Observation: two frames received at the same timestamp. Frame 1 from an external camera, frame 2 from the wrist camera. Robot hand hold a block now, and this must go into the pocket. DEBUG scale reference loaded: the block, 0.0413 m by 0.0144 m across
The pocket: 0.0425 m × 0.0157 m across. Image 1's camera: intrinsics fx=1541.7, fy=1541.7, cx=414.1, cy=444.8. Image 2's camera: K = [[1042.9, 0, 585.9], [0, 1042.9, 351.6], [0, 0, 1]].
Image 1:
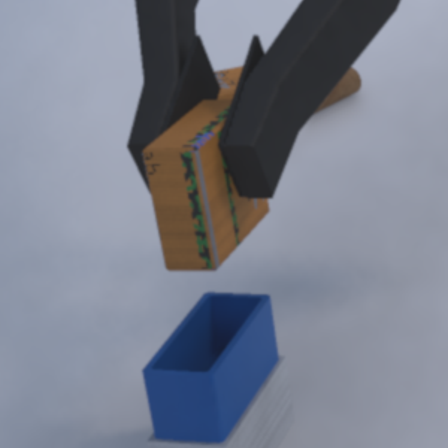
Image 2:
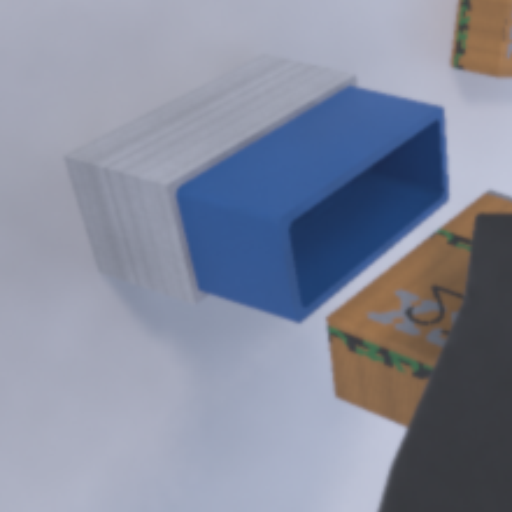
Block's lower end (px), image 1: (220, 241)
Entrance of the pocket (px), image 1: (208, 331)
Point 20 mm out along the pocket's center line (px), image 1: (197, 262)
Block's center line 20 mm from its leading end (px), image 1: (207, 169)
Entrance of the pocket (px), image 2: (375, 208)
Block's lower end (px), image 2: (414, 285)
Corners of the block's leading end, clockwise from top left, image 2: (325, 317), (484, 192), (484, 260), (334, 391)
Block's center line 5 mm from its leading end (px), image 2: (442, 295)
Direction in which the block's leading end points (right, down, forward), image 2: [-0.89, -0.33, 0.33]
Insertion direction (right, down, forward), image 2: [-0.90, -0.27, 0.33]
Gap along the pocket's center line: 18.4 mm
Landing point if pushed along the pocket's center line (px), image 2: (314, 255)
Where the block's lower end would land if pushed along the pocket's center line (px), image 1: (229, 303)

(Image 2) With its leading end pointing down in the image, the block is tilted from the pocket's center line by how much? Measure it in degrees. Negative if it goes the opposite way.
-3

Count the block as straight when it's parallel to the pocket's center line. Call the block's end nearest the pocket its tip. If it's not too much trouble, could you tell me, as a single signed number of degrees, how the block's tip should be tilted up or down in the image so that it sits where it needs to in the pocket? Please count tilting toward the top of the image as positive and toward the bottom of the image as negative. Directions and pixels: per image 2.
-3°

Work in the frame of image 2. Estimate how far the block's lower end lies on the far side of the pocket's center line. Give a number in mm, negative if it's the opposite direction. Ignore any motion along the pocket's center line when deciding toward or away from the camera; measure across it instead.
-13.2

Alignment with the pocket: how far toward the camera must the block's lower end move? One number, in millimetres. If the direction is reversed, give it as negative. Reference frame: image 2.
-13.2
